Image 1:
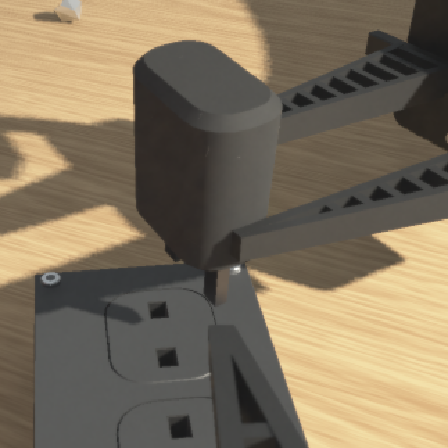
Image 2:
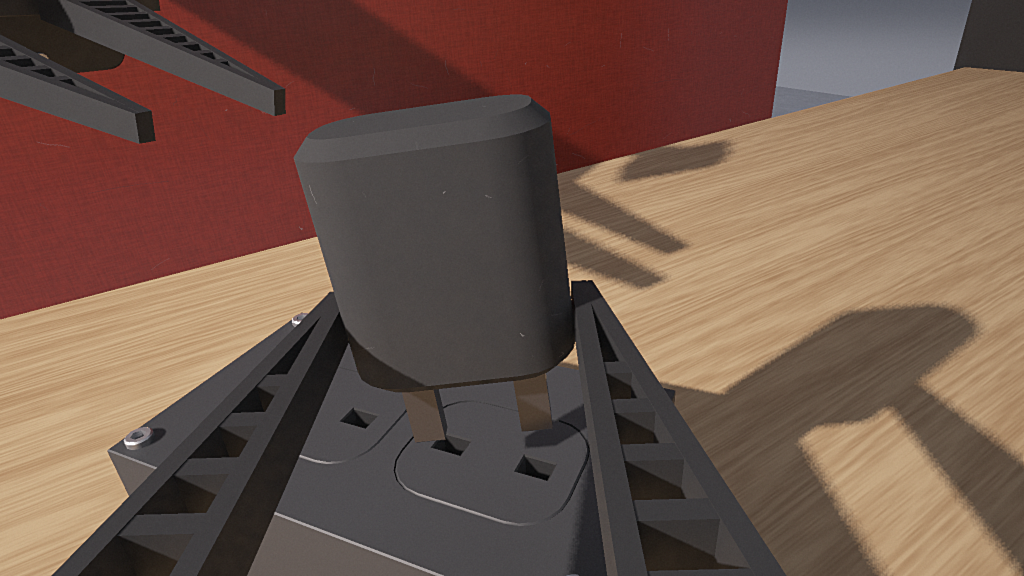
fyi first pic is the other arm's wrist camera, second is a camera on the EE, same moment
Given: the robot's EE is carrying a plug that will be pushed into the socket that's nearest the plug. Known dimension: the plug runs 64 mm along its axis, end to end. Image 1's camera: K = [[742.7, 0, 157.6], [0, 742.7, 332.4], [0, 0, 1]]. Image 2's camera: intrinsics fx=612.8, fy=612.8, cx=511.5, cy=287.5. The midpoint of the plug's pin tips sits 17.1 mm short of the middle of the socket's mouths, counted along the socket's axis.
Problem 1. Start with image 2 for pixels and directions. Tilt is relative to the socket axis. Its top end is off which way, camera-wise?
Away from the camera.

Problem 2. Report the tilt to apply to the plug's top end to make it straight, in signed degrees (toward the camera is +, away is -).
+3°

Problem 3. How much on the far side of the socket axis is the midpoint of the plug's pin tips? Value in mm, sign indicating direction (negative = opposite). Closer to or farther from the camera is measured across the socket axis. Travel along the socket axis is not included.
-11

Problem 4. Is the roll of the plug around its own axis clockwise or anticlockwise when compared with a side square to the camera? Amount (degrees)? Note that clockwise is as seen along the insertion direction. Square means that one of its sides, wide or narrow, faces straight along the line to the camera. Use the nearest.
Clockwise, 11 deg

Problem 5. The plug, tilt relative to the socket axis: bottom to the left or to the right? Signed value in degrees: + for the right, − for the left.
+5

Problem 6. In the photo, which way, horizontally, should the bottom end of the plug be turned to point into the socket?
Left

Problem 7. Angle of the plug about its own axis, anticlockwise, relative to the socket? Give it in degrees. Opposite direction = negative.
+23
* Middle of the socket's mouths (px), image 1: (162, 332)
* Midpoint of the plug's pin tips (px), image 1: (194, 276)
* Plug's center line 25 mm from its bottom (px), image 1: (198, 209)
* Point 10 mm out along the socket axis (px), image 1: (162, 307)
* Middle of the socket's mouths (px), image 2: (492, 455)
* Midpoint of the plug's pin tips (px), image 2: (484, 431)
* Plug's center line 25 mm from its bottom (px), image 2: (463, 326)
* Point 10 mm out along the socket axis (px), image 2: (489, 421)
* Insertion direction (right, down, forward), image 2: [0.06, 0.88, 0.47]
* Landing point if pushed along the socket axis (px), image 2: (490, 491)
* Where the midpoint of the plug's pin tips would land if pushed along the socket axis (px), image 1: (193, 320)
